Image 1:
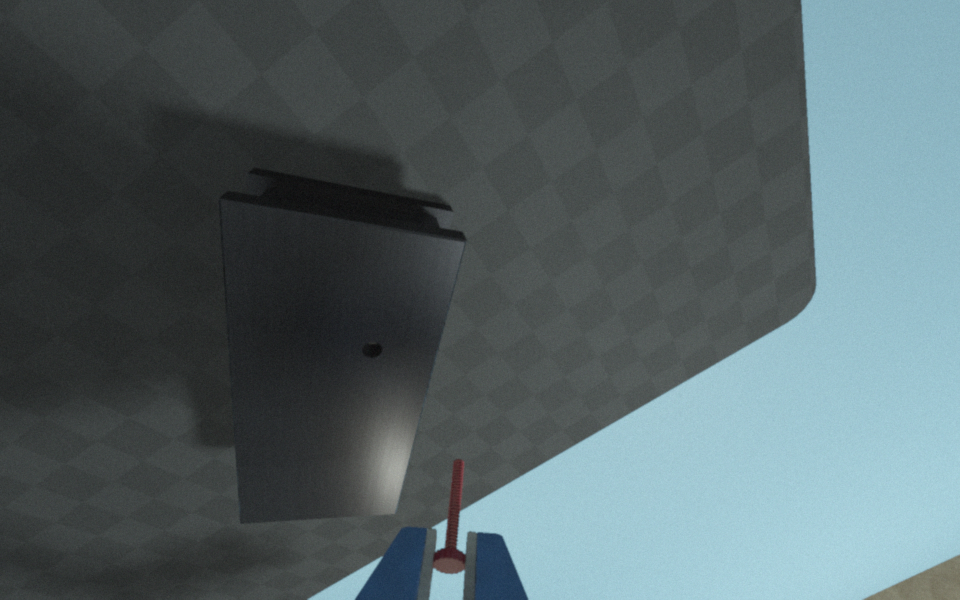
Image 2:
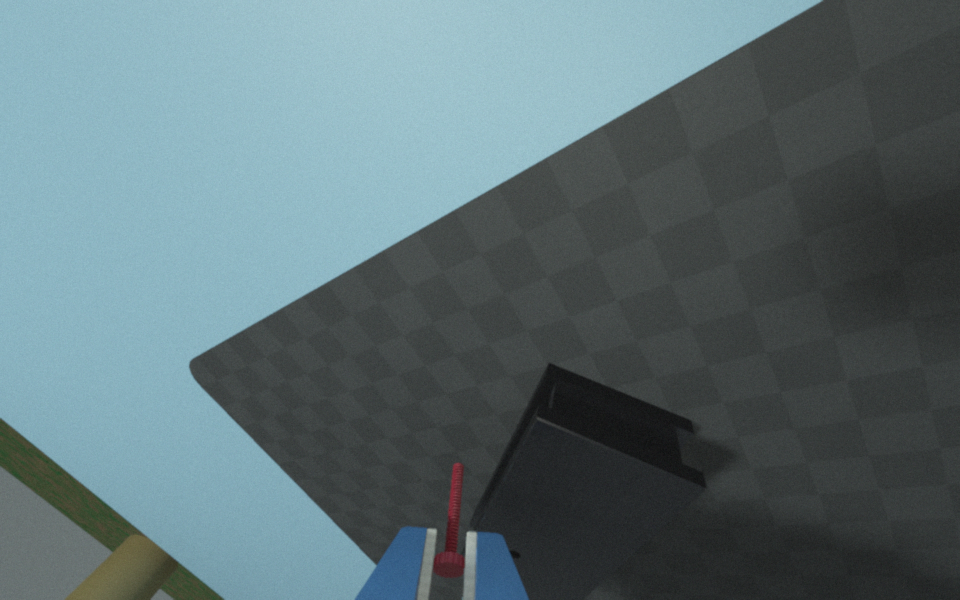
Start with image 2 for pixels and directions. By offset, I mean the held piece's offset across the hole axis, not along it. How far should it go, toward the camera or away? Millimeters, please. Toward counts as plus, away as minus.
-37.5 mm
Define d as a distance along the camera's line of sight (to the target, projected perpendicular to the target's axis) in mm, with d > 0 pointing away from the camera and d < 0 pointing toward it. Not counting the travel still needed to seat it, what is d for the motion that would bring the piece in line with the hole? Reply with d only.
37.5
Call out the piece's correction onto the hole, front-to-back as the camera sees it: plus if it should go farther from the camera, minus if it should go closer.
+37.5 mm
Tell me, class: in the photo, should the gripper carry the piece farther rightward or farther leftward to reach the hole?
It should carry it farther rightward.
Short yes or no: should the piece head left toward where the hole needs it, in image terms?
No
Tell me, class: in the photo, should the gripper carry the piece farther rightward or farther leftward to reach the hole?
It should carry it farther rightward.
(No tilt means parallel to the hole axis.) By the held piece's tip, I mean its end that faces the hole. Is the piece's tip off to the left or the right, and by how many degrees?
The left, 14°
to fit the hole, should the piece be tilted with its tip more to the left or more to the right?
right
